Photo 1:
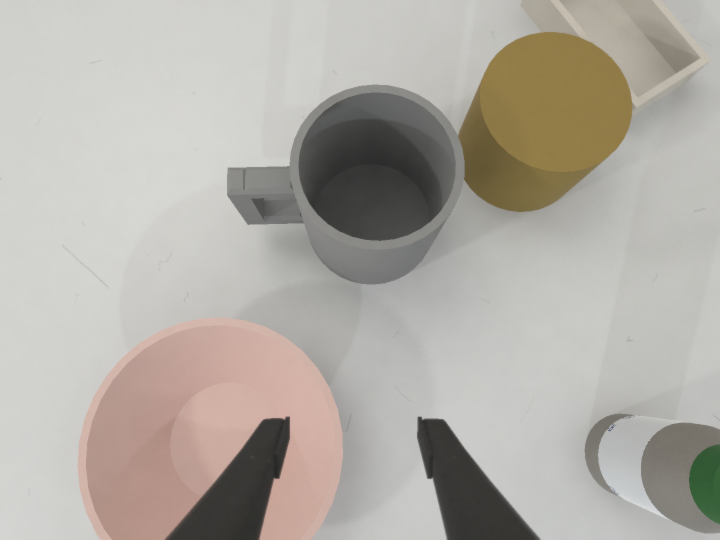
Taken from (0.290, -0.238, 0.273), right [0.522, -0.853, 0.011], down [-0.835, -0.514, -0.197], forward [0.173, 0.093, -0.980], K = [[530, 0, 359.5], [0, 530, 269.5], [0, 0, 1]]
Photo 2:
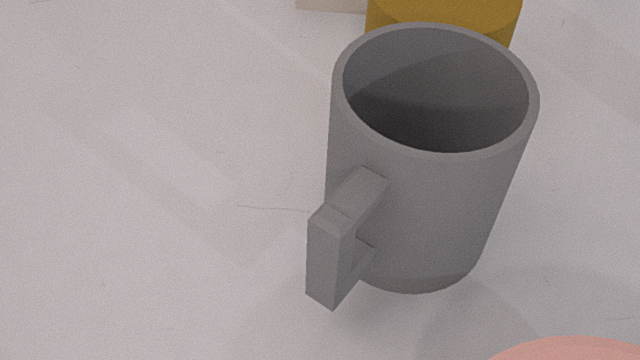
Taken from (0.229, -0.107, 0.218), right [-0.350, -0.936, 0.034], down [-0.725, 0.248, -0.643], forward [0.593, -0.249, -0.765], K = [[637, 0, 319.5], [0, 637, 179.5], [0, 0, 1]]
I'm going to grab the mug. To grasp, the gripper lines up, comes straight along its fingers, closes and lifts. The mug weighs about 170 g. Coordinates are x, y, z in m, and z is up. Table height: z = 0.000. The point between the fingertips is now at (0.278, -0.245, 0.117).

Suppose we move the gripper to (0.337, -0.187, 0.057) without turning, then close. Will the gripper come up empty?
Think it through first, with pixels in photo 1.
Open fingertips: (266, 214) and (351, 214)
Their height above the table: 0.057 m
Way in: clear.
The fingers overlap it by 0.023 m from their tips.
Width at the pads: 0.010 m
Once gripped, the pads press on it about 10° from head-on.
Weight: about 170 g
Center of mass: (359, 201)
The pads can hold that.
Answer: No.
